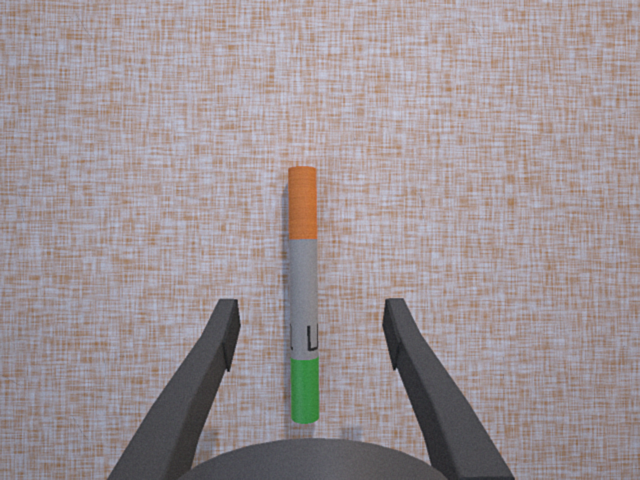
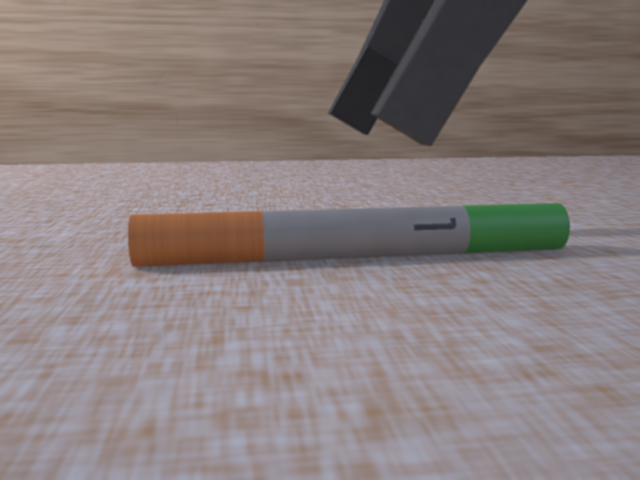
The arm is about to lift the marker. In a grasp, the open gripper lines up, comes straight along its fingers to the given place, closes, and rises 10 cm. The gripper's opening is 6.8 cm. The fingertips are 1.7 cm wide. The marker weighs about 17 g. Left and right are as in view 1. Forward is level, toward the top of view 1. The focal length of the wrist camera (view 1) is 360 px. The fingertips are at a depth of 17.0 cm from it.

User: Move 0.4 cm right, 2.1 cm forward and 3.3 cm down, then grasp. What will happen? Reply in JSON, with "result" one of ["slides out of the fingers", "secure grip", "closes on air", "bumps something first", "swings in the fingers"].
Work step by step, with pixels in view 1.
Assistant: Open fingertips: (258, 263) and (378, 263)
Their height above the table: 0.9 cm
Way in: clear.
The fingers overlap it by 1.2 cm from their tips.
Width at the pads: 1.6 cm
Once gripped, the pads press on it about 5° from head-on.
Weight: about 17 g
Center of mass: (303, 291)
The pads can hold that.
Answer: {"result": "secure grip"}

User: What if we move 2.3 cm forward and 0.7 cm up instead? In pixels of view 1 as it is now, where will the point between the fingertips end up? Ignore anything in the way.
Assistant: (311, 265)
